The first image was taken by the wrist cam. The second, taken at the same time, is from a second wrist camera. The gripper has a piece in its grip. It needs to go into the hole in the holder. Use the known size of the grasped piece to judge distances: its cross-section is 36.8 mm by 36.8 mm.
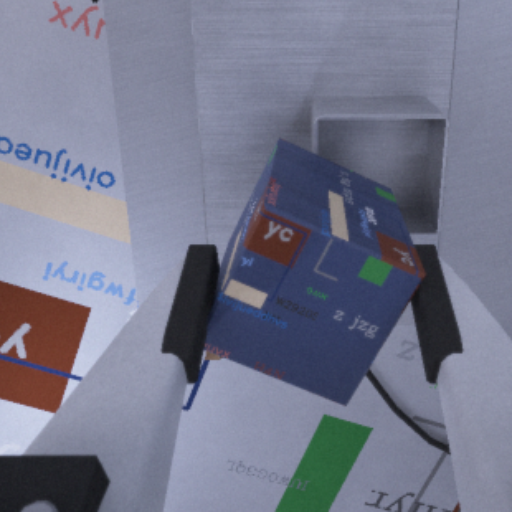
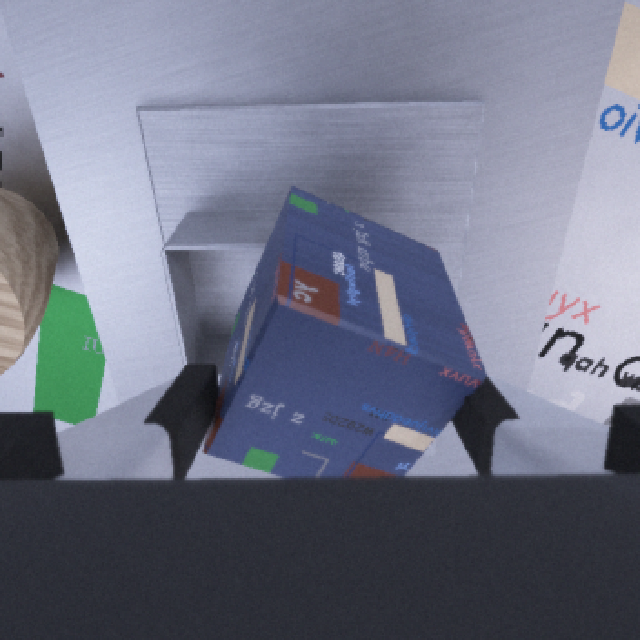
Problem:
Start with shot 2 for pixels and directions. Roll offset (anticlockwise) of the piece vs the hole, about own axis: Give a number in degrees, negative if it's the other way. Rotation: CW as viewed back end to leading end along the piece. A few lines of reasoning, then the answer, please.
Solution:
Across its leading end, its midline runs from (265, 255) to (395, 308)
Matched to the hole, that would run from (260, 284) to (405, 281)
So it's rolled about 26° clockwise
So: -26
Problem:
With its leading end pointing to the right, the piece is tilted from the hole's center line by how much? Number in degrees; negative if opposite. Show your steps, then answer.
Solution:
Leading end at (332, 282)
30 mm back along its center line: (334, 358)
If it were straight, that would be at (330, 354)
The difference has a component of 5.2 px to the right
At about 5.06 px/mm, that's 5.2 / 5.06 = 1.0 mm
Its back end leans asin(1.0 / 30) = 2° that way, so its leading end points to the left
So: -2
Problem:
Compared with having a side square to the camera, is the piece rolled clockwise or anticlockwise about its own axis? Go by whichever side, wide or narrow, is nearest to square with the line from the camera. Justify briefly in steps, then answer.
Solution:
Across its leading end, its midline runs from (265, 255) to (395, 308)
Square to the camera, that would run from (260, 285) to (405, 280)
So it's rolled about 27° clockwise
So: Clockwise
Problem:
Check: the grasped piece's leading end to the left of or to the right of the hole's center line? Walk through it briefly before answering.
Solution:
Leading end at (332, 282), hole at (249, 316)
Gap along the axis ≈ 1.6 mm
Pushed straight in, it lands at (332, 279)
Its miss has a component of 75.7 px to the right
Scale that way ≈ 3.97 px/mm
Offset = 75.7 / 3.97 = 19.1 mm
So: Right
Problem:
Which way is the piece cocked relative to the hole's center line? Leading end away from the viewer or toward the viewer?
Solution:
Toward
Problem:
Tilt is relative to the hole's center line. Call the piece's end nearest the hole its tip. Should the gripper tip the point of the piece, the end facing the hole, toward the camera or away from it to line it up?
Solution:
Away from it
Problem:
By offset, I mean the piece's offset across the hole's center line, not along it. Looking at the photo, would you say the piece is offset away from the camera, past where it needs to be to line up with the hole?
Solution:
No
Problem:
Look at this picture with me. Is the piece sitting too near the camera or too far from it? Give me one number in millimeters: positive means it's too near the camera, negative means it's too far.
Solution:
+14.6 mm
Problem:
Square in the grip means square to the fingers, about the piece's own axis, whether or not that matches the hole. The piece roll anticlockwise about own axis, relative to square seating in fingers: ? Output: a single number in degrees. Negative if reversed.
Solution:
-26
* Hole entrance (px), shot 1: (379, 179)
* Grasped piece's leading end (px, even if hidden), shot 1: (308, 214)
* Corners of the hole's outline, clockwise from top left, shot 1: (317, 119), (446, 119), (436, 233), (317, 235)
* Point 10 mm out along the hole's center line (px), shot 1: (385, 193)
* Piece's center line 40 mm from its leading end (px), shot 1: (307, 292)
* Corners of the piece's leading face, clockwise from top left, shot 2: (294, 189), (432, 250), (363, 358), (240, 312)
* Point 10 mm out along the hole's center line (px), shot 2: (243, 338)
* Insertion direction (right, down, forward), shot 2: [0.03, -0.55, 0.83]
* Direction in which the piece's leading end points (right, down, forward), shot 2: [0.01, -0.58, 0.81]
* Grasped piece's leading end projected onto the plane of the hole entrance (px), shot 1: (308, 211)
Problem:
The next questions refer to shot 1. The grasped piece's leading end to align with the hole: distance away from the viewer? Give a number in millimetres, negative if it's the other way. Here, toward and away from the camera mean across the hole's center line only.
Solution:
-5.9
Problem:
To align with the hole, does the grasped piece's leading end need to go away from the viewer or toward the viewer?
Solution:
Toward
